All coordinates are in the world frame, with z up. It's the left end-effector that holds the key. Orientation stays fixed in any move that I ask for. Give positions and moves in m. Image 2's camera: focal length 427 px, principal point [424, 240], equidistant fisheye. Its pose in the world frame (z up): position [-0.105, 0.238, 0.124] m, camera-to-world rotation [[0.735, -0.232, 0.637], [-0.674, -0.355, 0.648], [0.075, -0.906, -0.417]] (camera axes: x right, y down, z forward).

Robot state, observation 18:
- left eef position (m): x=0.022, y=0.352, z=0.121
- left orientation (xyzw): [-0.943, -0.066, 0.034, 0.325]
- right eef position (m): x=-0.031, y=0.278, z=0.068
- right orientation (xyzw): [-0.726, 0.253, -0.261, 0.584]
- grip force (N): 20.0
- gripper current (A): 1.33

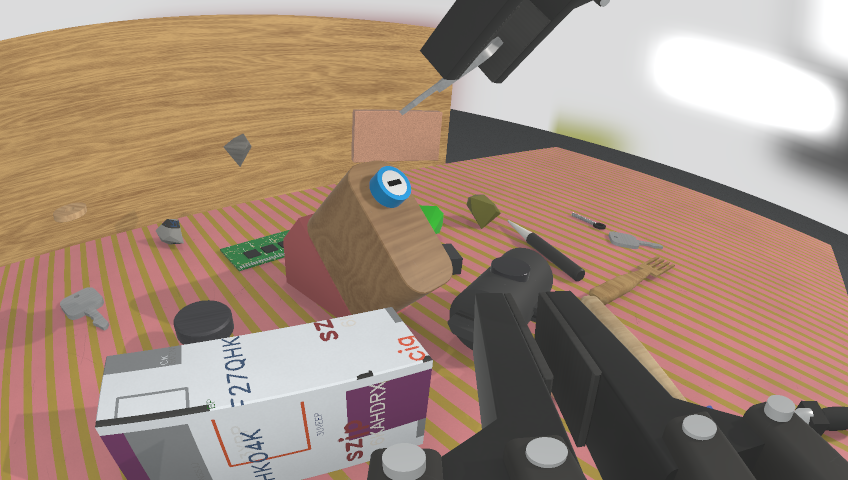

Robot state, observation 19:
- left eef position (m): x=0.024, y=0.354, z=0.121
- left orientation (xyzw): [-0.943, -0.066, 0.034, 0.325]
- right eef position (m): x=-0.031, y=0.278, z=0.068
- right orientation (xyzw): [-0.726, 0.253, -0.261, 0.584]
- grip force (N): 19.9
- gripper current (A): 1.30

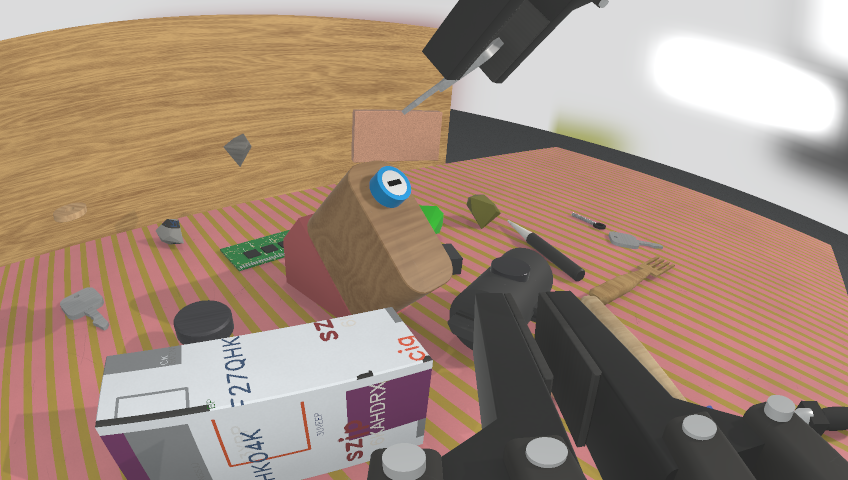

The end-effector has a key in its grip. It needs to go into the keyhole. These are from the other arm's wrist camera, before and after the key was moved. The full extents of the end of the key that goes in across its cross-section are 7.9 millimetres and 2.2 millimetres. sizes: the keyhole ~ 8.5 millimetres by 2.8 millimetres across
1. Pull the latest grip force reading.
19.9 N
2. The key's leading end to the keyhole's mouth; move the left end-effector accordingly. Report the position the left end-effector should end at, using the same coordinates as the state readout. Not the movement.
x=0.023, y=0.357, z=0.087
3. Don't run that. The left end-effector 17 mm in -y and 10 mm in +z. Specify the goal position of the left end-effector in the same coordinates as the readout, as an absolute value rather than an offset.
x=0.024, y=0.337, z=0.131
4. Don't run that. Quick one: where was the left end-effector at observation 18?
x=0.022, y=0.352, z=0.121
